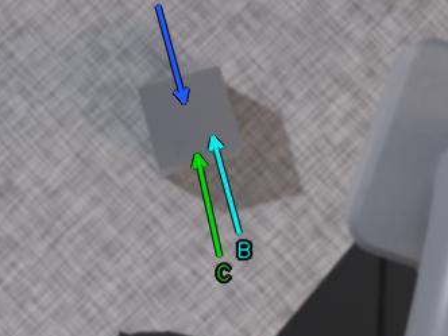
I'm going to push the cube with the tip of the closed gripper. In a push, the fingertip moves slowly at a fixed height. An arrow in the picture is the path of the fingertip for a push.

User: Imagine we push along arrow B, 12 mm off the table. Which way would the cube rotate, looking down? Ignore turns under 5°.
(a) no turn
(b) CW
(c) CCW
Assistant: c
